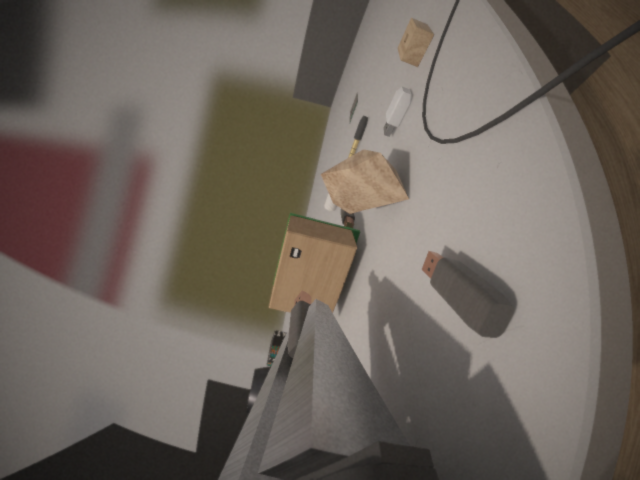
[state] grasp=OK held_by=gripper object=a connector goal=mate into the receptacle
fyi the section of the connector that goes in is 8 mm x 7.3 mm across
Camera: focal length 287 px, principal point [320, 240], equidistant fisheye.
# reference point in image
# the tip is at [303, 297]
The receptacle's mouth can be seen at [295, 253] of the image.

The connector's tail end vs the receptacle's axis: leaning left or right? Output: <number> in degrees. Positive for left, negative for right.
0.0
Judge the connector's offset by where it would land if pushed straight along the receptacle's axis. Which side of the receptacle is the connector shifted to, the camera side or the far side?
The far side, 2 mm.
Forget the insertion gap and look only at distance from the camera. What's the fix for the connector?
Move it toward the camera.
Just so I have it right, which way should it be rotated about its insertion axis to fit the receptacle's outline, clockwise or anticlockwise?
Anticlockwise
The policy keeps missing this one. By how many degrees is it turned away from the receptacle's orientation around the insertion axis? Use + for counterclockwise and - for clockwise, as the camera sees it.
-18.9°
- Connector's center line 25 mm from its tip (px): [302, 325]
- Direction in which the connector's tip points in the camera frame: [-0.03, -0.40, 0.92]
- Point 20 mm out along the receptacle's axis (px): [294, 266]
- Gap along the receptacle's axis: 54 mm
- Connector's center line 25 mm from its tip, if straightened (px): [302, 325]
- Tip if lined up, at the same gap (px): [291, 294]
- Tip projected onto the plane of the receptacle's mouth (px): [305, 255]
